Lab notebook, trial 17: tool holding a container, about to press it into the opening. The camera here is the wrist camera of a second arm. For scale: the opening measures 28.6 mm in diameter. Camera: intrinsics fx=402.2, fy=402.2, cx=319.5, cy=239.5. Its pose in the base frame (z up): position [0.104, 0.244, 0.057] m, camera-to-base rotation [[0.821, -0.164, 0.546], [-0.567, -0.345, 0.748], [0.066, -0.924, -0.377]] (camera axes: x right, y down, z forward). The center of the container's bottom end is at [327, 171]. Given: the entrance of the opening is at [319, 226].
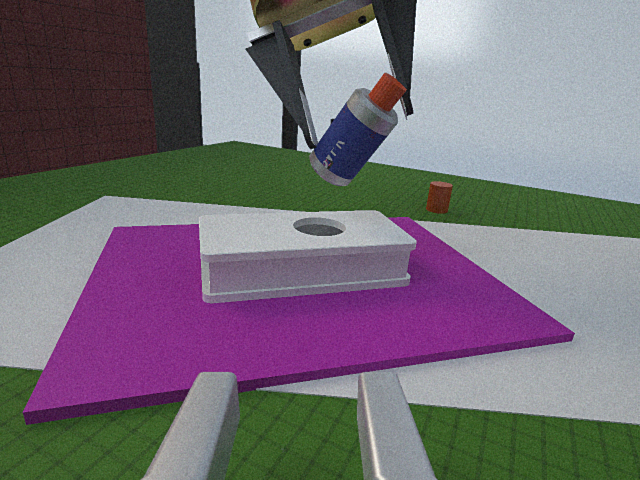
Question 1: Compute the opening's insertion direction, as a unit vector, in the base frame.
[0.00, 0.00, -1.00]

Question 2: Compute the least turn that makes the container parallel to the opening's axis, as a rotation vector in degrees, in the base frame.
[-29, -16, 0]

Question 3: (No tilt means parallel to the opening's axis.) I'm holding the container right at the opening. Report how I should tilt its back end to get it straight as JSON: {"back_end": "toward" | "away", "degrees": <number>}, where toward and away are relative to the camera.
{"back_end": "away", "degrees": 16}

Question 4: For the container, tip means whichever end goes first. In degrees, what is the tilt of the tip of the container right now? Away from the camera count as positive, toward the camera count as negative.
+16°

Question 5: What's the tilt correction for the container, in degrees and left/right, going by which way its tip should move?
30° right

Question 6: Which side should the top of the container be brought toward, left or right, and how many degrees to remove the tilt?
Left, 30°

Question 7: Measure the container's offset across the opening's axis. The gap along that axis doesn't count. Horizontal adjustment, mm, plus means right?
-2.4 mm

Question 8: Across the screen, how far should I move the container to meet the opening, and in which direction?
2.4 mm to the left

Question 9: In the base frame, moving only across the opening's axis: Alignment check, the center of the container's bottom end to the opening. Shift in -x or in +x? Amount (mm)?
-x, 9.3 mm

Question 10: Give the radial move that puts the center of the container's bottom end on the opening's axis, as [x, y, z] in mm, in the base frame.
[-9.3, -8.8, 0.0]

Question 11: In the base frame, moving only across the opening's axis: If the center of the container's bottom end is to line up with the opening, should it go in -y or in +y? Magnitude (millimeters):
-y, 8.8 mm

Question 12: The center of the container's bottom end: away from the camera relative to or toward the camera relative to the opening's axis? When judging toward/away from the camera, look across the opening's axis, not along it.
away

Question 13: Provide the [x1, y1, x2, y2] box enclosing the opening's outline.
[293, 217, 346, 236]

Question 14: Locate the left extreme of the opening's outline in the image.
[293, 224]

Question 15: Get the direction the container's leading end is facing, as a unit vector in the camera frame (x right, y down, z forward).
[-0.54, 0.65, 0.53]

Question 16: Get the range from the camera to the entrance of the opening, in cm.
21.7 cm

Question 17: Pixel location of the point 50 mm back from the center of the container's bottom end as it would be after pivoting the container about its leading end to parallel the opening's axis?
[335, 71]

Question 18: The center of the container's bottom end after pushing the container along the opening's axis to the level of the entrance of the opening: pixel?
[324, 218]
